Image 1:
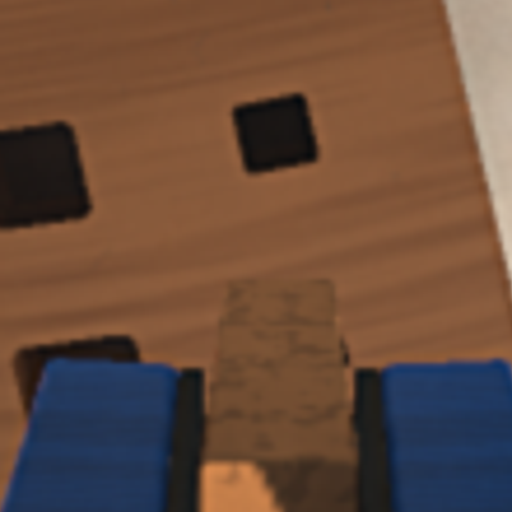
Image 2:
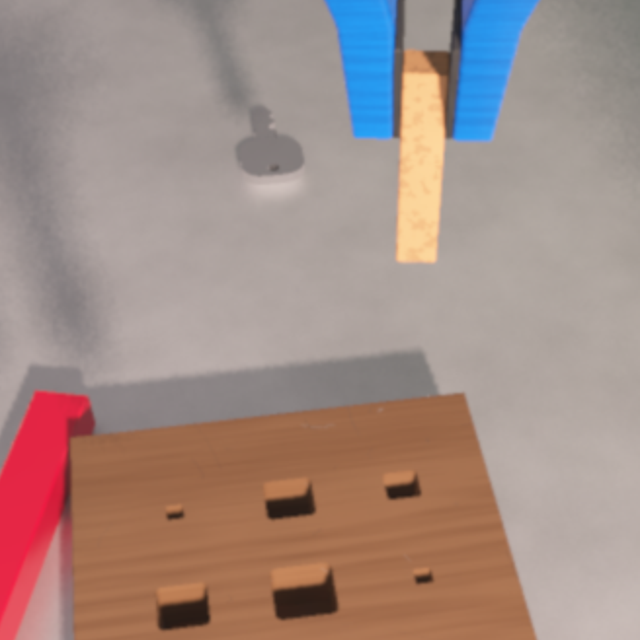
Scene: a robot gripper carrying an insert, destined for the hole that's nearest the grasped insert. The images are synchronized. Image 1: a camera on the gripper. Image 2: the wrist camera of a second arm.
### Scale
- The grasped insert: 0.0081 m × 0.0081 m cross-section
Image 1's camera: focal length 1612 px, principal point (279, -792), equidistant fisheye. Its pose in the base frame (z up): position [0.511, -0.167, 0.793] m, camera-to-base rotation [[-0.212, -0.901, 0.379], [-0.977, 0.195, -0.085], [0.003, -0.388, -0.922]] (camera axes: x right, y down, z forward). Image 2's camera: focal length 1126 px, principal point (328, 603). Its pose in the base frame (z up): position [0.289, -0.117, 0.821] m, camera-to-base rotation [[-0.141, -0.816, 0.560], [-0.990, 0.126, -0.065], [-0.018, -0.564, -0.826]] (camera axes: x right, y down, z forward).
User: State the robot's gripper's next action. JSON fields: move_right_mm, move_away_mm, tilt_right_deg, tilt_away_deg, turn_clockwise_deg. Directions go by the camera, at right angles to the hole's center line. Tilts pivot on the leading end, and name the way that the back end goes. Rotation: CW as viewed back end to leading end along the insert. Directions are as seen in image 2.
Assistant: {"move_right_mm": -0.3, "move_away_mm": 2.0, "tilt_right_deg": 0, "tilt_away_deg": -1, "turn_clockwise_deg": -12}
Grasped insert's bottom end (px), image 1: (279, 328)
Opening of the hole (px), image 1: (275, 134)
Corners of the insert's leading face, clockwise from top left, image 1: (224, 278), (334, 278), (334, 376), (224, 376)
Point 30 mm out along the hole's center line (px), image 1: (275, 183)
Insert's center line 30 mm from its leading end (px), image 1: (279, 464)
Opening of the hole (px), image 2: (402, 485)
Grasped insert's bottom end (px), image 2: (416, 249)
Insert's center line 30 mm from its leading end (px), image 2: (423, 113)
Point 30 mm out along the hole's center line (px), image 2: (406, 404)
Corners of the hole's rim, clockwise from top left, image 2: (381, 474), (416, 469), (422, 496), (387, 500)
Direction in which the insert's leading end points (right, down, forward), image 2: [0.02, 0.58, 0.82]
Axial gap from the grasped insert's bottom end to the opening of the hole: 76.6 mm
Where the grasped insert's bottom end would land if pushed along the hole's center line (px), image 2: (402, 490)
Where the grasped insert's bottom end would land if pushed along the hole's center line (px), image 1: (277, 149)
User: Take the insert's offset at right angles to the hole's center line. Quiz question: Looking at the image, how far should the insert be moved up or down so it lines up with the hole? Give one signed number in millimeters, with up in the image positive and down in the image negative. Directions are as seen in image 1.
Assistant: +2.0 mm
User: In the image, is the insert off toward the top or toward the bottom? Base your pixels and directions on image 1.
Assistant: Bottom
